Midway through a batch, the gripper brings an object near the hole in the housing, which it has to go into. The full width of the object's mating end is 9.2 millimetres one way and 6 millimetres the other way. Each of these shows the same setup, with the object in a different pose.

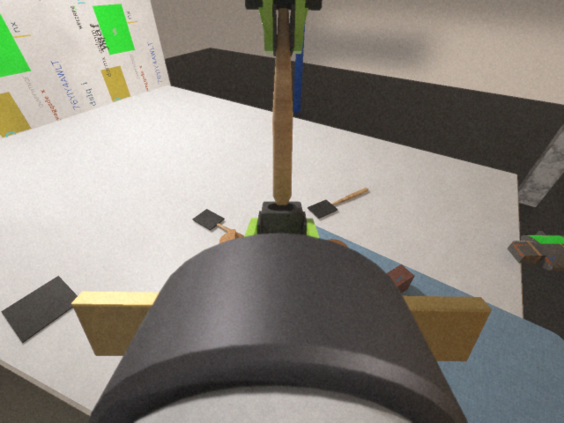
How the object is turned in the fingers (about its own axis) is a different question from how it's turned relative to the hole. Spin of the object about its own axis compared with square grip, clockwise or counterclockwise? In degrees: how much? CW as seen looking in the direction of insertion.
0°
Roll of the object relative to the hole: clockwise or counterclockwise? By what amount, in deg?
0°
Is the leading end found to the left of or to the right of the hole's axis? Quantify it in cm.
0.0 cm
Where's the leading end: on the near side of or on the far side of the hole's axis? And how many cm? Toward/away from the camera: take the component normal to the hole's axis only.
0.0 cm
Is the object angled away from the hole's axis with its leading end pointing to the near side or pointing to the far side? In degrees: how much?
0°
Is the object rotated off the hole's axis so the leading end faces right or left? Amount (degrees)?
0°
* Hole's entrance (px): (282, 206)
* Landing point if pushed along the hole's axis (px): (282, 206)

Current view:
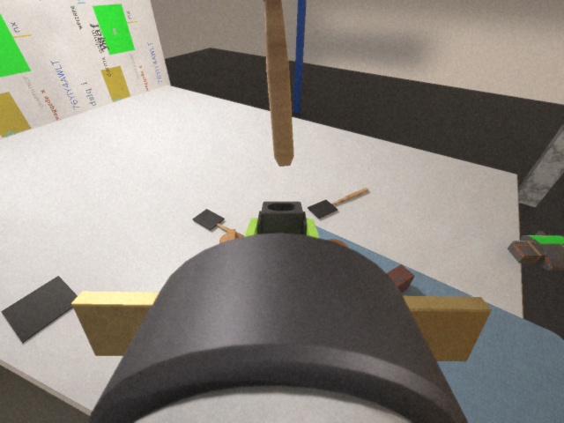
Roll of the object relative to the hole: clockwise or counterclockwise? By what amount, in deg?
Clockwise, 1°
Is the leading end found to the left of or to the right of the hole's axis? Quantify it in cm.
Right, 0.1 cm
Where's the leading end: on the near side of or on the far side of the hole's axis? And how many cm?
Near side, 0.4 cm
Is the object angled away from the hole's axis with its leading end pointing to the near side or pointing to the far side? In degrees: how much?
0°
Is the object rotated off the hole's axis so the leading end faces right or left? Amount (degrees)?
Right, 5°
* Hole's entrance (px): (282, 206)
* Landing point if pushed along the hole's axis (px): (284, 209)

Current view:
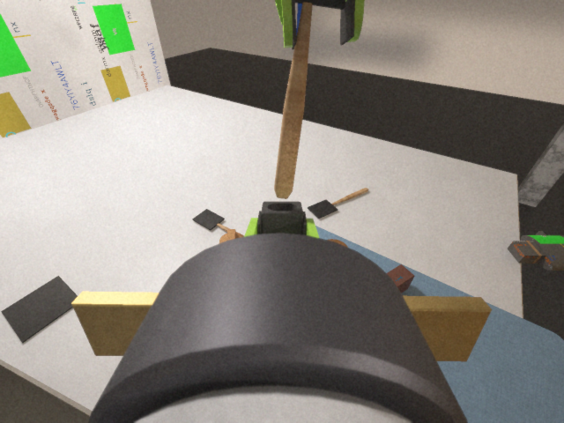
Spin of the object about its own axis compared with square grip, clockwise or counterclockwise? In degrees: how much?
Counterclockwise, 1°
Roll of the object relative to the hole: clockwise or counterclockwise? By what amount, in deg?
Clockwise, 1°
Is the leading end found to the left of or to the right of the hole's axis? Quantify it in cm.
0.0 cm
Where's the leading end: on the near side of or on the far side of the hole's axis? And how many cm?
Near side, 0.2 cm
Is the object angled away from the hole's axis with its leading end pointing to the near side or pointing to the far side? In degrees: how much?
Near side, 4°
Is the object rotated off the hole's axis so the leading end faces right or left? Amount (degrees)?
Left, 7°
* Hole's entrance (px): (282, 206)
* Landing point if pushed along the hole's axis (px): (282, 207)

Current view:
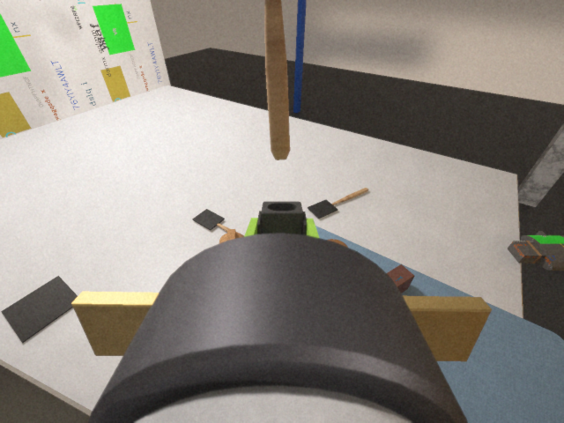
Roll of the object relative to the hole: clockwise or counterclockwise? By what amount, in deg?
Counterclockwise, 3°
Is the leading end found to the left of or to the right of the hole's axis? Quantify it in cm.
Left, 0.1 cm
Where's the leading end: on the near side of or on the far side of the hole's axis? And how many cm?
Far side, 0.1 cm
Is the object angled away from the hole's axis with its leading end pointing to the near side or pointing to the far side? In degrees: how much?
Far side, 1°
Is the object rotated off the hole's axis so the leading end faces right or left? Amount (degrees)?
Right, 3°
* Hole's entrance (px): (282, 206)
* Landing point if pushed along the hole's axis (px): (280, 205)

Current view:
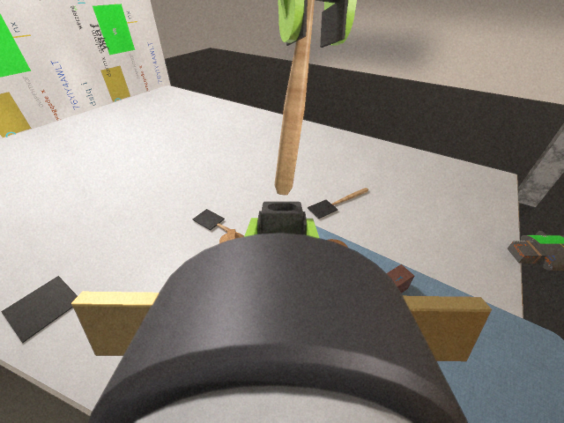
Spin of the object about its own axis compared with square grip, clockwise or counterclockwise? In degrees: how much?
Clockwise, 19°
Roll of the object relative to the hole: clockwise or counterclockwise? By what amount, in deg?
Clockwise, 3°
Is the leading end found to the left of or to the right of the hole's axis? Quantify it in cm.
0.0 cm
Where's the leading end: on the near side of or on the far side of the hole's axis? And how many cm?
Far side, 0.2 cm
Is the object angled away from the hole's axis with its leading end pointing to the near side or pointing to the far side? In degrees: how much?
0°
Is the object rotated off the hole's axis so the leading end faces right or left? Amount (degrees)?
Left, 7°
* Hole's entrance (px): (282, 206)
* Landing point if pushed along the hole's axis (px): (282, 205)

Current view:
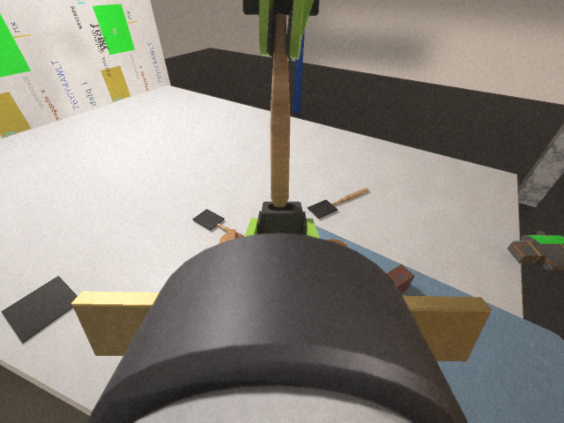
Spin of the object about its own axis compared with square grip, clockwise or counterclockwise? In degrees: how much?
Counterclockwise, 6°
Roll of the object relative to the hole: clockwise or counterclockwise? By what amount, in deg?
0°
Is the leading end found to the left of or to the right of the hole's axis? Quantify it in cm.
Left, 0.1 cm
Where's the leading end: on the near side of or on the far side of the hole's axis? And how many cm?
Far side, 0.1 cm
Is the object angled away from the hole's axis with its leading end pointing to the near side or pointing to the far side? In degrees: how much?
0°
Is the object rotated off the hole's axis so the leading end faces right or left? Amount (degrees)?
0°
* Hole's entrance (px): (282, 206)
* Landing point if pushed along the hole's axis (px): (279, 205)

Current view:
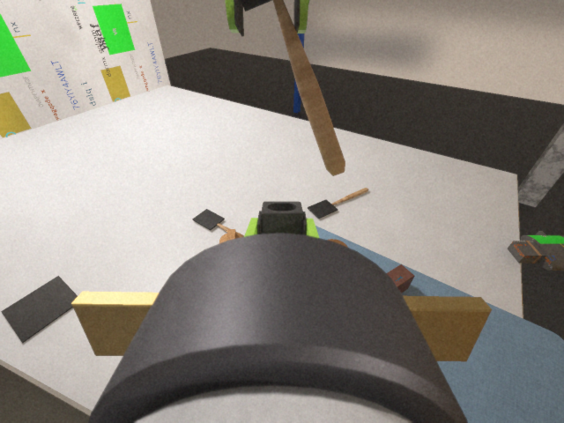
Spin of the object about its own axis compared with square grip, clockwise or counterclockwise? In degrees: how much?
Clockwise, 3°
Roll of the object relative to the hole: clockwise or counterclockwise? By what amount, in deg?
0°
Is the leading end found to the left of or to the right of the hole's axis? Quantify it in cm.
Right, 2.6 cm
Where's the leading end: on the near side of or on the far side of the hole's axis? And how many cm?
Near side, 0.4 cm
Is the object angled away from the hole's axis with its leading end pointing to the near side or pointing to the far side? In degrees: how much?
Near side, 15°
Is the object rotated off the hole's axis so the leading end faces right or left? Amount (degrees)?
Right, 22°
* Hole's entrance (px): (282, 206)
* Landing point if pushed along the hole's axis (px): (335, 212)
